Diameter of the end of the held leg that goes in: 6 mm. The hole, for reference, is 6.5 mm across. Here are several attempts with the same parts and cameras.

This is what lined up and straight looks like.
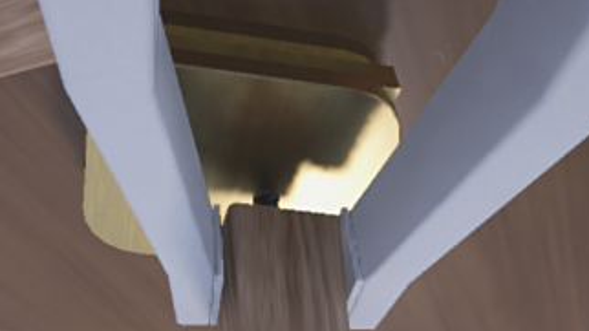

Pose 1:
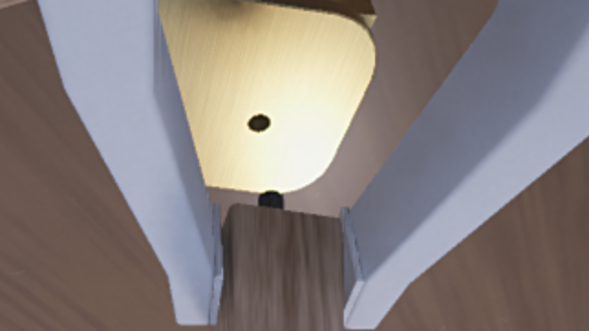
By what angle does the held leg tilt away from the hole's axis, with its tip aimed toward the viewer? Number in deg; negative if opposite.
3.6
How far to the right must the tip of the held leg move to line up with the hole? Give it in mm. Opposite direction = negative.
-0.8
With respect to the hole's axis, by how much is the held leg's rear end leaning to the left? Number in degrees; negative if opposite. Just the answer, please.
3.5
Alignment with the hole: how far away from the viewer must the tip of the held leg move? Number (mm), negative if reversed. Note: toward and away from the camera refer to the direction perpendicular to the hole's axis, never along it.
2.4
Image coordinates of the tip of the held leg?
(270, 197)
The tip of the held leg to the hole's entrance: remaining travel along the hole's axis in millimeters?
29.3 mm

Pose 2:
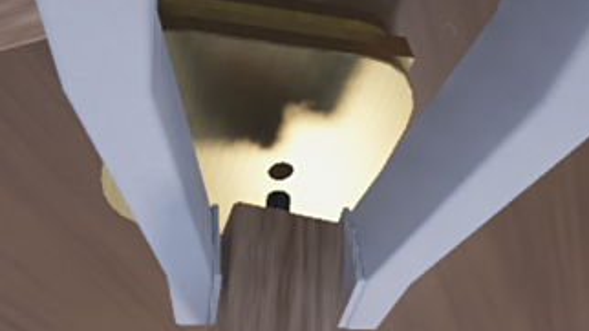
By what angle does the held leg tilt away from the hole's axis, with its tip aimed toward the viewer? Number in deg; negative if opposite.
3.6
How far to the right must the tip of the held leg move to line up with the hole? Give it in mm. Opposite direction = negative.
1.2
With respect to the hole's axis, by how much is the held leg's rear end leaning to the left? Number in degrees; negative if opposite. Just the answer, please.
8.6
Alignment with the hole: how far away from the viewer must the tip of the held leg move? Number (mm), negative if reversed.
0.5
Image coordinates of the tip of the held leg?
(278, 197)
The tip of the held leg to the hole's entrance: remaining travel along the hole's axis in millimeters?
8.7 mm

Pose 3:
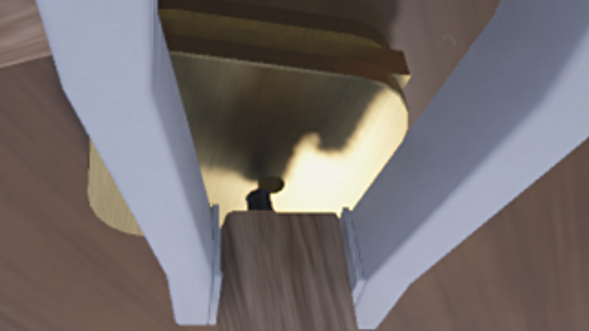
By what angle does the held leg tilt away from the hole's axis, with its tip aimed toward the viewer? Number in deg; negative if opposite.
3.8
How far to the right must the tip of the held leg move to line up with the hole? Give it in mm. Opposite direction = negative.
3.3
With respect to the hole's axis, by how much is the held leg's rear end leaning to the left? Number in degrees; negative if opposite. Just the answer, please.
-6.1
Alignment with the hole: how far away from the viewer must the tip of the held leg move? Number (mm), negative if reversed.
0.7
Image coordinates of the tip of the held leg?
(257, 195)
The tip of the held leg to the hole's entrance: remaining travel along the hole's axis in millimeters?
3.1 mm

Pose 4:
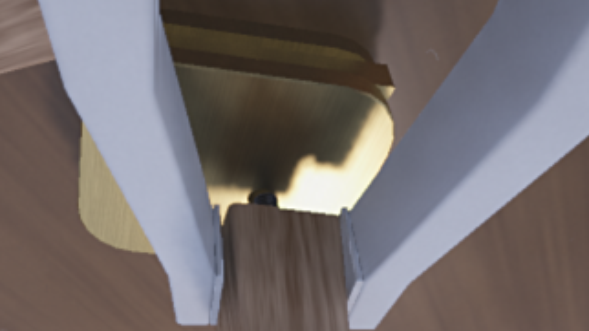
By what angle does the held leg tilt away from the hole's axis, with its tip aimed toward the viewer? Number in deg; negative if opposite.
0.0
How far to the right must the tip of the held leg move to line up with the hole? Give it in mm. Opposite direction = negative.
-1.1
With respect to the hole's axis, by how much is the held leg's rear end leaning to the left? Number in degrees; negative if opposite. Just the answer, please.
0.0
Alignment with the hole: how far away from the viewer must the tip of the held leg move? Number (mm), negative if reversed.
-0.3
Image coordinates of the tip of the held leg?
(265, 200)
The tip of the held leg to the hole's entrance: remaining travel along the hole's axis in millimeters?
0.6 mm

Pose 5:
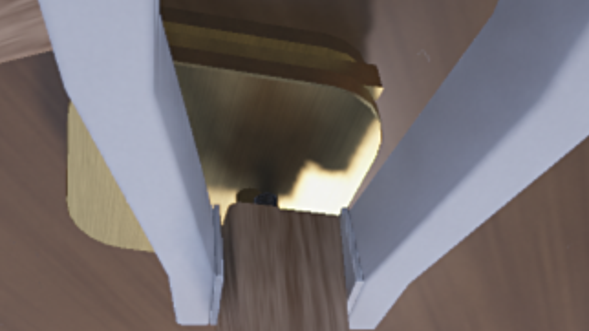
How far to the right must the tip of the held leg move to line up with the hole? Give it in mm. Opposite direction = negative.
-3.9
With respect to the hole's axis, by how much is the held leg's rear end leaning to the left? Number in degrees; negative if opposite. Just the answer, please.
-1.7
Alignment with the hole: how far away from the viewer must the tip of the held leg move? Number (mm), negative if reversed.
-1.2
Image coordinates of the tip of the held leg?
(265, 200)
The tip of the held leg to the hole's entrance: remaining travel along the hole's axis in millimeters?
0.2 mm

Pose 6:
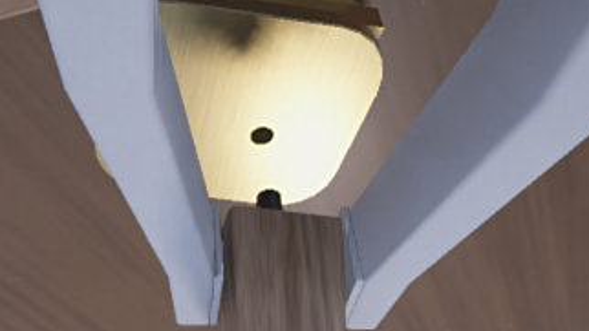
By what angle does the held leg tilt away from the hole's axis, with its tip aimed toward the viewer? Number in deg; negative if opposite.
4.3
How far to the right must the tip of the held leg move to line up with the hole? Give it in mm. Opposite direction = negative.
-0.2
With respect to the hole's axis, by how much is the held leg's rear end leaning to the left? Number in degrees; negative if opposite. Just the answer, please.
1.8
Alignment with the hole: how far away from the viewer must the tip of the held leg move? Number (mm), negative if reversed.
2.5
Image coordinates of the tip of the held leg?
(268, 195)
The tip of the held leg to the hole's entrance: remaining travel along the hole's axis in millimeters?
23.1 mm

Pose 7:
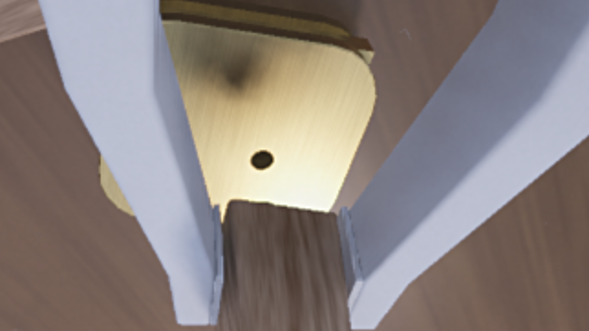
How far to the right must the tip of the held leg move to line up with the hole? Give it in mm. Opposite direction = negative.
1.3
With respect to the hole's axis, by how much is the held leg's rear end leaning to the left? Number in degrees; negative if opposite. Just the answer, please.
0.9
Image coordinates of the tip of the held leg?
(264, 210)
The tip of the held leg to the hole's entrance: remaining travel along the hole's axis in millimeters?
21.2 mm
